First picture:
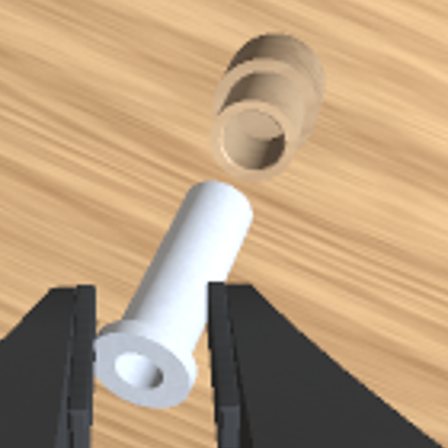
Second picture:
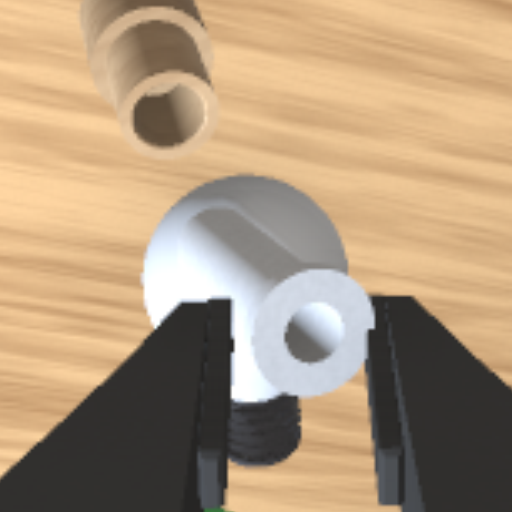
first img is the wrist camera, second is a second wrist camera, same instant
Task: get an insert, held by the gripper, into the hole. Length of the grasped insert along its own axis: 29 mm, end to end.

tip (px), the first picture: (218, 208)
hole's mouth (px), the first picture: (252, 141)
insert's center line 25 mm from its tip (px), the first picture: (150, 348)
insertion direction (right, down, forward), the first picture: [0.24, -0.26, 0.94]
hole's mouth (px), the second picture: (169, 116)
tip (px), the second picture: (215, 246)
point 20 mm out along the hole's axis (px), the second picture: (197, 202)
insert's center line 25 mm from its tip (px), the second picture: (299, 320)
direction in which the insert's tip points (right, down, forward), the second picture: [-0.33, -0.11, 0.94]
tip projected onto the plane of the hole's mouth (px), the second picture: (175, 122)
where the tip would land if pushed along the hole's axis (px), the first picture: (248, 135)

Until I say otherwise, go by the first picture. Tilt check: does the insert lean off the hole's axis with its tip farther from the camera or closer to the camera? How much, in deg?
closer, 19 degrees

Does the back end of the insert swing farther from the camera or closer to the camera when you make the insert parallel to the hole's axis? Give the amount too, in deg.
closer, 19 degrees

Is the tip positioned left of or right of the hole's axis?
left

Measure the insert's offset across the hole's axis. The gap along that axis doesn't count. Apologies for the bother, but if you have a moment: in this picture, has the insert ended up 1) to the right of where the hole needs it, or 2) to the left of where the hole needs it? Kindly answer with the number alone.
2
